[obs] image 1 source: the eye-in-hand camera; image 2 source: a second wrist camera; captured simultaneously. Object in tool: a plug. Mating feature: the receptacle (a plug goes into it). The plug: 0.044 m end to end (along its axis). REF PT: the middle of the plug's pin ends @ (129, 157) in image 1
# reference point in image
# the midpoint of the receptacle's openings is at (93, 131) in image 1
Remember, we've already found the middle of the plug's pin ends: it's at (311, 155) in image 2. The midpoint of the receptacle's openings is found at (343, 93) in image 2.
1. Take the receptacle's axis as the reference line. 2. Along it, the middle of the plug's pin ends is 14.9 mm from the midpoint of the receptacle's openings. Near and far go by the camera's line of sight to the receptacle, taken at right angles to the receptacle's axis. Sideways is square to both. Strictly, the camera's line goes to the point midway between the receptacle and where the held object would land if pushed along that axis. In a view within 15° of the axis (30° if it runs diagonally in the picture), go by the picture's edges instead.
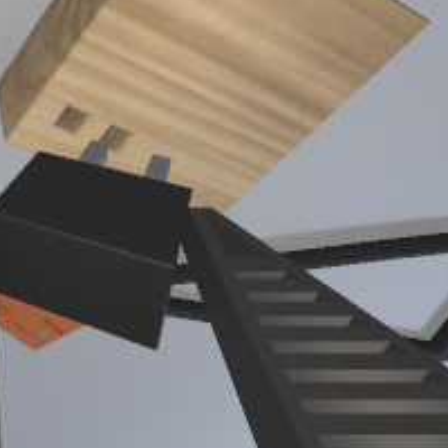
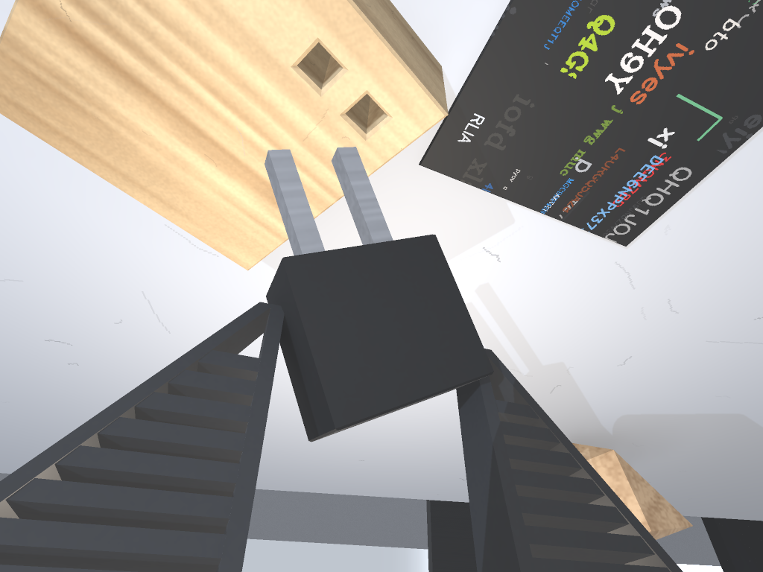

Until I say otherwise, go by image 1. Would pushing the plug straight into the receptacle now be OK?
No. Tilt the plug's back end 19° right and 27° to the far side, pivoting on its tip. Twist it 28° clockwise, as seen from its back end. Move the plug 5 mm left and 3 mm to the far side. Then push it straight in.
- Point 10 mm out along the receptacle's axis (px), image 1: (104, 160)
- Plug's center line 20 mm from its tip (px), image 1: (107, 200)
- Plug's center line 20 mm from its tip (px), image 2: (349, 259)
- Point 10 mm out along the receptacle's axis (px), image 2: (338, 120)
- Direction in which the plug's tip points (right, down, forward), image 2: [-0.34, -0.90, 0.27]
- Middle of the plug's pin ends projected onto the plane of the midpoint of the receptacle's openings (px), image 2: (322, 112)
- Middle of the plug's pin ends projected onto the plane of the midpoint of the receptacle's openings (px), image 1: (109, 112)
